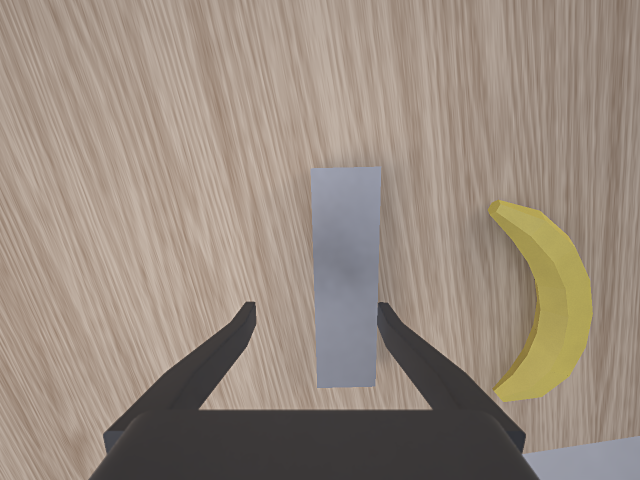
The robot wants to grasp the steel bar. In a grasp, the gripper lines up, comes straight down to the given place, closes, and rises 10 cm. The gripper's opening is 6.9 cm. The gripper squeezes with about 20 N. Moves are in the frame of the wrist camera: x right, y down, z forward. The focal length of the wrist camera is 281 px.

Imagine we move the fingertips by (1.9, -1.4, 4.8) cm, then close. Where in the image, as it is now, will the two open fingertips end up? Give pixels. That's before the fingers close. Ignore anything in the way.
(296, 277) and (389, 278)

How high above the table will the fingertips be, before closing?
0.7 cm

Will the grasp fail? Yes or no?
No

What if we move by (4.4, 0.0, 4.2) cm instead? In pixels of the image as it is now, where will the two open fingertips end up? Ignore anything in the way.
(330, 297) and (425, 298)

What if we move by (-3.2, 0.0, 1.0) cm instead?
(206, 308) and (320, 309)

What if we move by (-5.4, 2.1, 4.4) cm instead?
(195, 325) and (290, 326)

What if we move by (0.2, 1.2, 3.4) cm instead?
(270, 318) and (370, 318)
